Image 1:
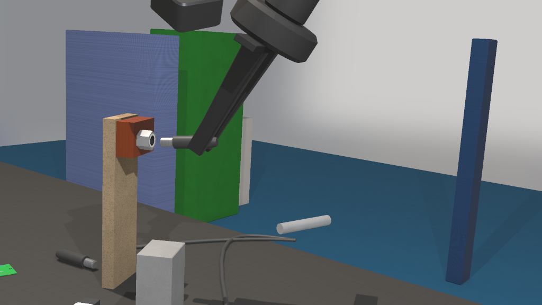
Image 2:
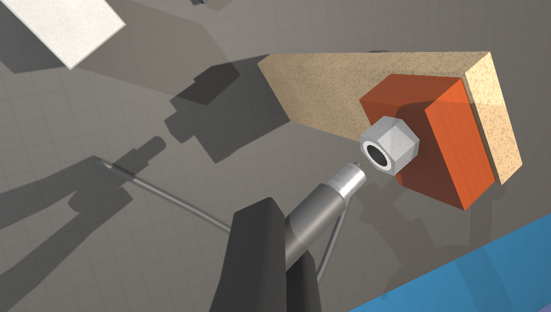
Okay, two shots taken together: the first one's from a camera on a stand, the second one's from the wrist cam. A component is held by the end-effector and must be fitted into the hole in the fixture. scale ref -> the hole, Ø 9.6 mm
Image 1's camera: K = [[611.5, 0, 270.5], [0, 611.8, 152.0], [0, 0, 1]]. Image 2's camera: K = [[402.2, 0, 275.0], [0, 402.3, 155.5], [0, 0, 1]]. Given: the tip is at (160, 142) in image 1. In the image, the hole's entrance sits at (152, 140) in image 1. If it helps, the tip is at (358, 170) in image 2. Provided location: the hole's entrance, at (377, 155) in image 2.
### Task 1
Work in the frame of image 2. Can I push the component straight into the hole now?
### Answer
No. Tilt the component's rear end 4 degrees up in the image and 3 degrees away from the camera, pivoting on its tip. Shift the component 0.6 mm toward the camera. Then slide it straight in.
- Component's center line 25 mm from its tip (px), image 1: (186, 142)
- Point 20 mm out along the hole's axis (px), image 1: (172, 142)
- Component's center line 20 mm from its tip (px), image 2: (320, 208)
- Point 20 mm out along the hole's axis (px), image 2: (336, 191)
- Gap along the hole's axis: 8.5 mm
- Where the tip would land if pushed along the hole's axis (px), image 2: (375, 155)
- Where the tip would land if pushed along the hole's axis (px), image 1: (152, 141)
